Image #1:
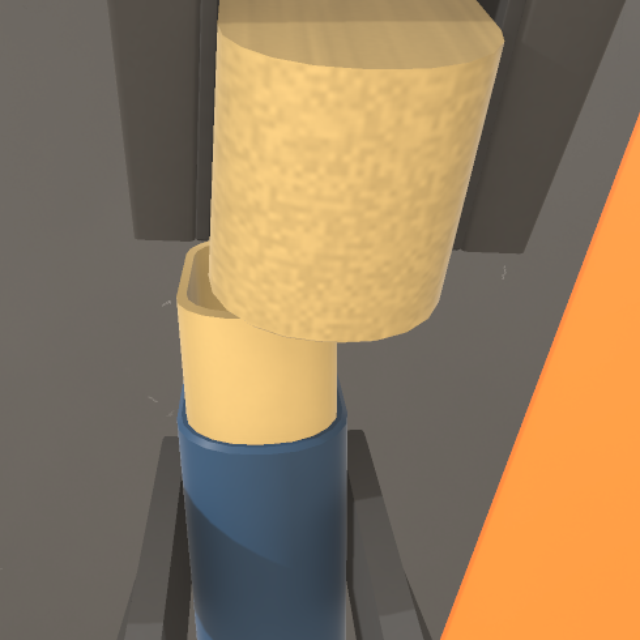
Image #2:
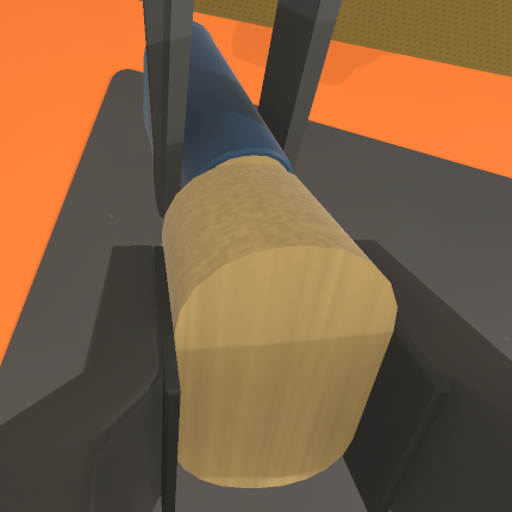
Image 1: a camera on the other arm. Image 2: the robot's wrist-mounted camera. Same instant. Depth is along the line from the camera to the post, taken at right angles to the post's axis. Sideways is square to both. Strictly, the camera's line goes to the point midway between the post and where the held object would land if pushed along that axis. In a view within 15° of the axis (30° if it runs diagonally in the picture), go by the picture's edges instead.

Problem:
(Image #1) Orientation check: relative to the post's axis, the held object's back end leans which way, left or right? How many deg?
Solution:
6 degrees right
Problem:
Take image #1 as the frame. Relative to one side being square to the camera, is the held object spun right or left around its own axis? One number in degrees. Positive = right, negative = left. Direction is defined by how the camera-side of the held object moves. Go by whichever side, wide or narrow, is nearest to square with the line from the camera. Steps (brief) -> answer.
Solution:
Across its leading end, its midline runs from [211, 235] to [422, 243]
Square to the camera, that would run from [212, 228] to [423, 250]
So it's rolled about 7° right
So: +7
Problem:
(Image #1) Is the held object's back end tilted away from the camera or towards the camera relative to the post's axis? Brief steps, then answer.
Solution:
If it were straight, the held object would be seen about 75° from end-on
It's seen about 61° from end-on
Its back end leans 75 - 61 = 14° towards the camera, so its leading end points away from the camera
So: Towards
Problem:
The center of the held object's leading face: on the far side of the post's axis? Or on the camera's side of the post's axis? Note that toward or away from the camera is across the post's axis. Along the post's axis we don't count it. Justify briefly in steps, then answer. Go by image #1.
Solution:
Image #1: leading end at [316, 239], post at [255, 269]
Image #2: leading end at [231, 278], post at [255, 280]
Let g be the gap along the axis, d the offset away from image #1's camera, and s the offset to the right in image #1
s ≈ 7.2 mm
In image #1 it looks 3.0 mm out along the axis: 0.96 g + 0.29 d - 0.01 s = 3.0
In image #2 it looks -3.4 mm across the axis (right is positive): -0.45 d - 0.89 s = -3.4
Solving: g = 5.2 mm, d = -6.7 mm
So: Camera's side
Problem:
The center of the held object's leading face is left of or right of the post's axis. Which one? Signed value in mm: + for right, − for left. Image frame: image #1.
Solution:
+7.2
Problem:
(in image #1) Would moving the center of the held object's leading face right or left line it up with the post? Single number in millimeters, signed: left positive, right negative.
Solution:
+7.2
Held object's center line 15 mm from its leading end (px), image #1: [333, 107]
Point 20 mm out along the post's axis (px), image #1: [247, 99]
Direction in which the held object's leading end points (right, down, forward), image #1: [0.00, 0.78, 0.63]
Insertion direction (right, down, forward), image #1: [0.08, 0.91, 0.41]
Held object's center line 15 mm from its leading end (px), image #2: [251, 336]
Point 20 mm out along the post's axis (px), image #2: [293, 373]
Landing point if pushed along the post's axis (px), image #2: [224, 257]
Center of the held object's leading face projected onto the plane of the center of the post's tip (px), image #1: [316, 284]
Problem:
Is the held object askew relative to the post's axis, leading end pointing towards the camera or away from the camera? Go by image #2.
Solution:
Away
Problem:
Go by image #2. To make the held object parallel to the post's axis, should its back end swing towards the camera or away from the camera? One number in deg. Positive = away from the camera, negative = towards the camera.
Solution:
+16
